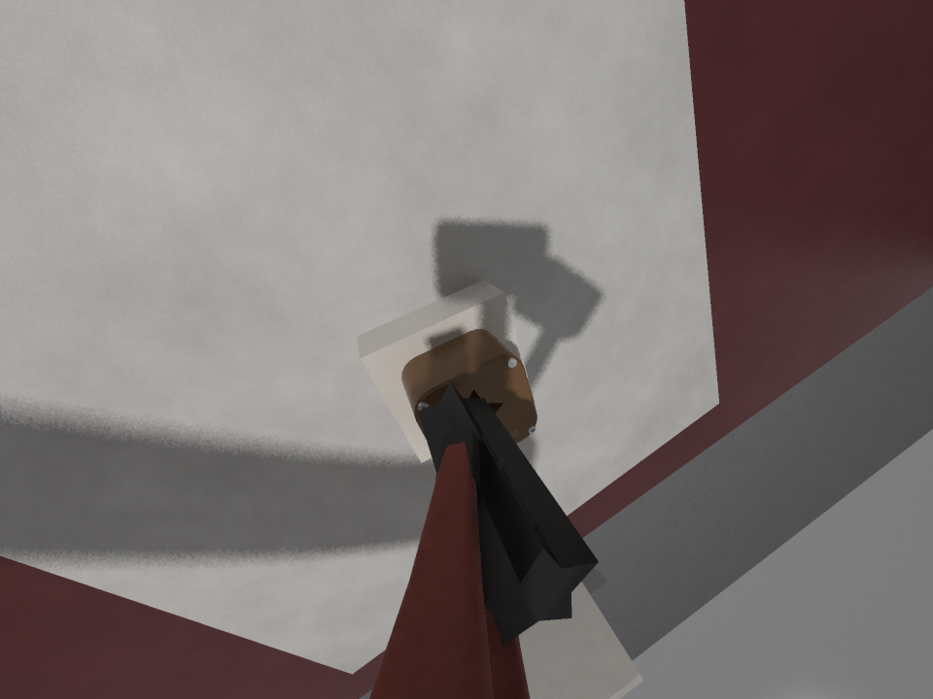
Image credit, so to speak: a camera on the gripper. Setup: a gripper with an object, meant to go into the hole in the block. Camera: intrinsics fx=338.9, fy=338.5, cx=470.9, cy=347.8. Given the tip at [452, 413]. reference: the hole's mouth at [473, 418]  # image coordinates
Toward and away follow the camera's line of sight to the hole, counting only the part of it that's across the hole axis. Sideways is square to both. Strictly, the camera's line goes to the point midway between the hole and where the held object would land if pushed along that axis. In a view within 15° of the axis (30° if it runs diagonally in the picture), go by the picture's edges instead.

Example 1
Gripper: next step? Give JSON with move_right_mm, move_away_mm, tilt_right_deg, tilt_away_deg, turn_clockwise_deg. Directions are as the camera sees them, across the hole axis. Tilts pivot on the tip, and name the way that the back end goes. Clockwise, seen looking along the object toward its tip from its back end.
{"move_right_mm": 6.9, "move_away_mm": 17.1, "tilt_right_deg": 1, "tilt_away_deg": 5, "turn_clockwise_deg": 0}
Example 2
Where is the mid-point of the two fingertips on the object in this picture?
[475, 468]
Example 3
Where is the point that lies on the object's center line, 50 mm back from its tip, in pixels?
[498, 510]
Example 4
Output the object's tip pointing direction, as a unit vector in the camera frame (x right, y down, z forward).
[-0.30, -0.34, 0.89]
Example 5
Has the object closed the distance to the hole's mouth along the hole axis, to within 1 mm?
no
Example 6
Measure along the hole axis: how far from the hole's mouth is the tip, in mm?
10.3 mm
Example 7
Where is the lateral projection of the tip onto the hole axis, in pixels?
[482, 432]
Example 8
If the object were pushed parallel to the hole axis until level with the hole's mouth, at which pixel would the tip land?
[445, 400]
